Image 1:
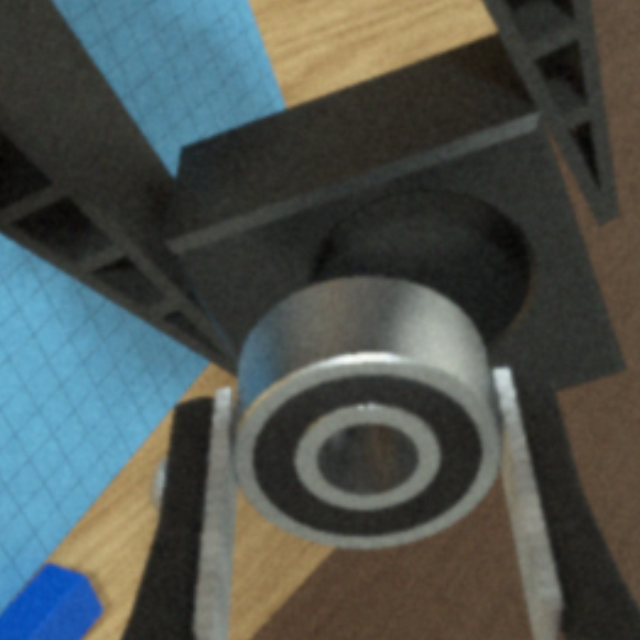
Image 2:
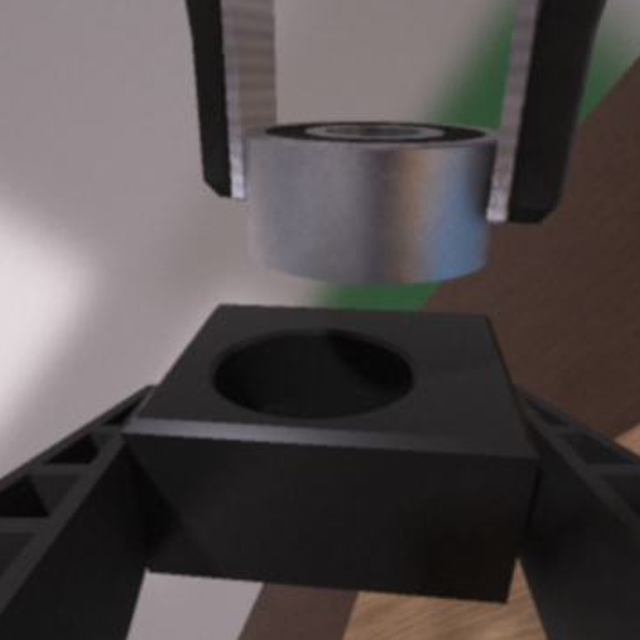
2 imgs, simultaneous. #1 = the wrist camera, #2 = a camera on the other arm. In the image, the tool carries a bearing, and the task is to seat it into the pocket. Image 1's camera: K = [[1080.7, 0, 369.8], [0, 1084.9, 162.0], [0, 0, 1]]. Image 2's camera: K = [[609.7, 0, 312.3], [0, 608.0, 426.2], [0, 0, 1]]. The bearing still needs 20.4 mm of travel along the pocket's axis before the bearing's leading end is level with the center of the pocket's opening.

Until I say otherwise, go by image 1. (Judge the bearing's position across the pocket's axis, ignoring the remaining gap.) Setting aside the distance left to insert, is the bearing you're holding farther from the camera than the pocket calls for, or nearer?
Nearer

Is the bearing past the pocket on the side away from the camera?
No

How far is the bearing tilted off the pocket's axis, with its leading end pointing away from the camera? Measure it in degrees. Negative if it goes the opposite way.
0.0

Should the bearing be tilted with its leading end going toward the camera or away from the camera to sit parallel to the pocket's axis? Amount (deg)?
0.0°
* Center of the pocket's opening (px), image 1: (422, 286)
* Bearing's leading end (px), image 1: (363, 375)
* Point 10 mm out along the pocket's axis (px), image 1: (429, 333)
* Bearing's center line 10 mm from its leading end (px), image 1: (366, 434)
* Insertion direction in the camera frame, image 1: [-0.05, -0.53, 0.85]
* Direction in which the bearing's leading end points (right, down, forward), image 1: [-0.04, -0.53, 0.85]
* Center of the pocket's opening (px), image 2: (313, 367)
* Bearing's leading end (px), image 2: (368, 248)
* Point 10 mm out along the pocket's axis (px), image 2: (313, 306)
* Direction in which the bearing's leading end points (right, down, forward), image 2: [0.00, 0.86, 0.51]
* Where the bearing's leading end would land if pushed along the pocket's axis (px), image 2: (362, 385)
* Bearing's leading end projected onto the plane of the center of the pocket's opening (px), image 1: (356, 275)

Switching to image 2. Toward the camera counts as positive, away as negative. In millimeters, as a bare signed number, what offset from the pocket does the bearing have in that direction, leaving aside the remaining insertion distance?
6.3

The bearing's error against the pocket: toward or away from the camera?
Toward
